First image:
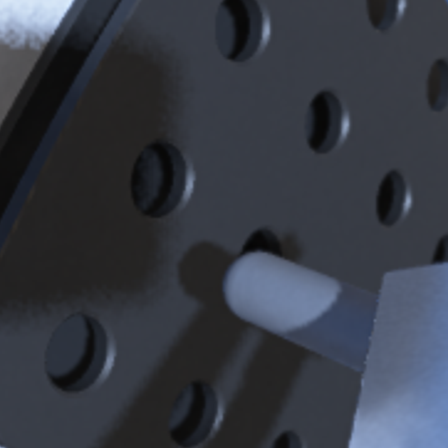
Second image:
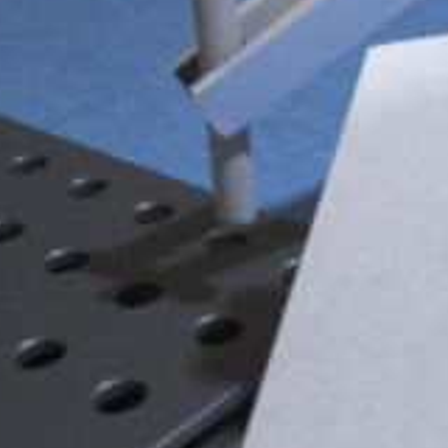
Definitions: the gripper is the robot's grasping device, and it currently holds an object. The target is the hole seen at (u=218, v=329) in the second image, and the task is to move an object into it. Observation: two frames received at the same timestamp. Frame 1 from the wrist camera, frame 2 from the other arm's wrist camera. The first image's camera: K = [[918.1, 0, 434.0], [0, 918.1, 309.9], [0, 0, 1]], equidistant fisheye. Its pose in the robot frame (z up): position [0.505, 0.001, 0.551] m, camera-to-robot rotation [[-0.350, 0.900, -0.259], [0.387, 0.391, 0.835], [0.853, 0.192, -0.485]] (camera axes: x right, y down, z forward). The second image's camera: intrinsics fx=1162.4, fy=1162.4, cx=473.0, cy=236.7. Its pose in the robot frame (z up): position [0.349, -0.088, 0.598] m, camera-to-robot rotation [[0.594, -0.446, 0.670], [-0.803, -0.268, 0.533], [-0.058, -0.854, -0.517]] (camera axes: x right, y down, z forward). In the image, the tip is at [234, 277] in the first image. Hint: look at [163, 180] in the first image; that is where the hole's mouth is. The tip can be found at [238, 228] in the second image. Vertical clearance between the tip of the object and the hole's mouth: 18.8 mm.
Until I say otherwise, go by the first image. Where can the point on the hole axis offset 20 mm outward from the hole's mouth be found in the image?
[274, 197]
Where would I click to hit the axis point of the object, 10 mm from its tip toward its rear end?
[295, 302]
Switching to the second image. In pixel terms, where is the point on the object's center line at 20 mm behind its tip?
[228, 136]
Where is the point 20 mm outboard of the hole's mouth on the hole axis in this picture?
[200, 247]
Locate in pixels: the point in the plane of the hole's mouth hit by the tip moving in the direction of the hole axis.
[252, 303]
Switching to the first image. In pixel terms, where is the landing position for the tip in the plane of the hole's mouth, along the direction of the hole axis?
[131, 252]
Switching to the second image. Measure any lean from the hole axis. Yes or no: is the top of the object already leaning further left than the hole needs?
no
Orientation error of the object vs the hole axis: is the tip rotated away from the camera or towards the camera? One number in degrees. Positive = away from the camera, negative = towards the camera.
-6
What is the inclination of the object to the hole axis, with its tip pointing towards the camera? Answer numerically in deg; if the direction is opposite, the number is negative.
6
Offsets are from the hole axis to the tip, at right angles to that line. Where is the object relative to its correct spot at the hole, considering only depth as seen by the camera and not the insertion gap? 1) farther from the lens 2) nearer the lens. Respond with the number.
1
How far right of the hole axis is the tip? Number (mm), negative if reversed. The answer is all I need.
8.1
